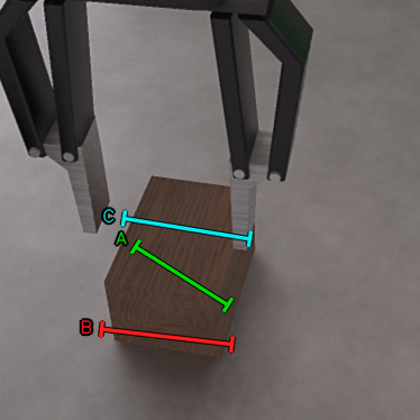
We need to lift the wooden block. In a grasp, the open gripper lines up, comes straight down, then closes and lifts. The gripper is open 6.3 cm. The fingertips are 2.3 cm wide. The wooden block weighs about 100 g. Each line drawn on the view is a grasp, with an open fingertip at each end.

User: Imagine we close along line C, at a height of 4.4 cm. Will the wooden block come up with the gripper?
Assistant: No.
